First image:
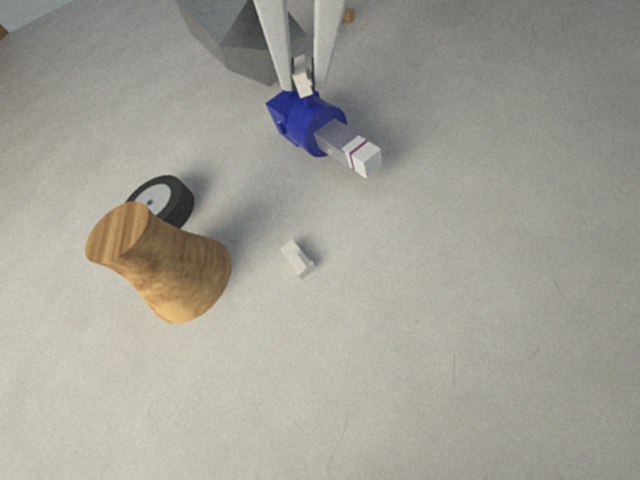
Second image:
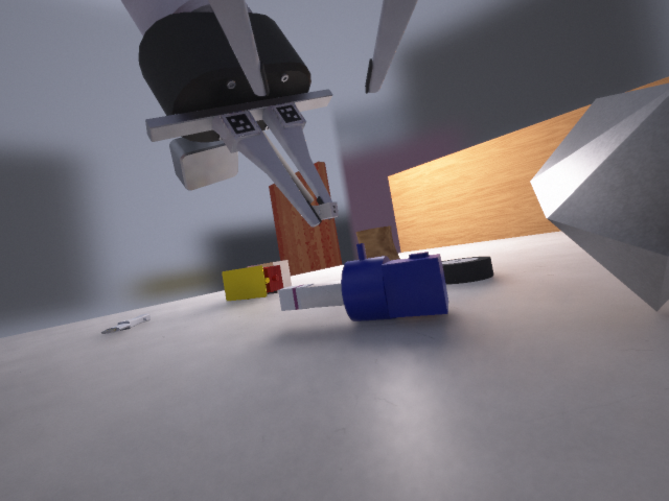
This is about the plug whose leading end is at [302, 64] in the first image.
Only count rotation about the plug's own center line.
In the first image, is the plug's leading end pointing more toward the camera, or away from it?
Away
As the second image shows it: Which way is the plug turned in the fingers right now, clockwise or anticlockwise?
Clockwise
